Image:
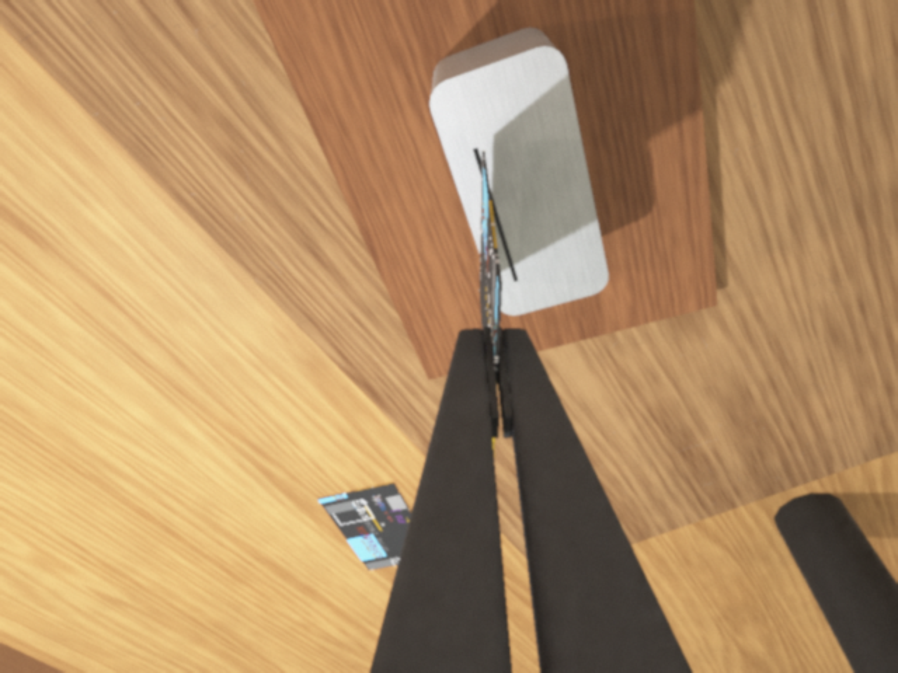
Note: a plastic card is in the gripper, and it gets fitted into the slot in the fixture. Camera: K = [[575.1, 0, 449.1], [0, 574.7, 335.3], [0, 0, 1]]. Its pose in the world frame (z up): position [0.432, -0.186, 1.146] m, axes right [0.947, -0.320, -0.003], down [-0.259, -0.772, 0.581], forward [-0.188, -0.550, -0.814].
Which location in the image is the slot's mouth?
[497, 219]

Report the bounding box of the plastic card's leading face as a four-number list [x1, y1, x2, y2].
[479, 154, 484, 288]

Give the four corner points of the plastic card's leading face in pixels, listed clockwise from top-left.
[482, 154], [484, 154], [481, 288], [479, 288]

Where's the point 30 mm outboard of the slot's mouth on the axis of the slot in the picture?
[503, 258]

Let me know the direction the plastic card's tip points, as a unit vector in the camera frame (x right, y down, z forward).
[0.01, -0.58, 0.81]

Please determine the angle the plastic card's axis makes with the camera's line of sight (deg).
25°

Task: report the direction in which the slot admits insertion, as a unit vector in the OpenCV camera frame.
[0.00, -0.58, 0.81]

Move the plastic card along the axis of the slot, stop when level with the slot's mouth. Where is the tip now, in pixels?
[481, 218]

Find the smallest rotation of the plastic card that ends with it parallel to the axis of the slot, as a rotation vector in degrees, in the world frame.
[0, 0, 0]

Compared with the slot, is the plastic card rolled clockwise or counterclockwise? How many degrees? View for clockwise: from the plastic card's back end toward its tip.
clockwise, 18°

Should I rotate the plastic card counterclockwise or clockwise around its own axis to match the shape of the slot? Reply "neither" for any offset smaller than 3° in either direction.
counterclockwise

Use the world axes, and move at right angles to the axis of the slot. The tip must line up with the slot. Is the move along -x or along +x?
+x

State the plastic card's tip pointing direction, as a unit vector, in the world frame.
[0.01, 0.00, -1.00]

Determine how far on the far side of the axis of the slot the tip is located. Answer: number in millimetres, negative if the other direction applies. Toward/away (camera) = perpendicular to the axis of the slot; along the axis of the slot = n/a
-1

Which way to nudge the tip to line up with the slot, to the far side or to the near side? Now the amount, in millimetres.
far side, 1 mm

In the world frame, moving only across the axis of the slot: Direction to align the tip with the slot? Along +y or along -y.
-y

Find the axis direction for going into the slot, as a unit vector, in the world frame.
[0.00, 0.00, -1.00]
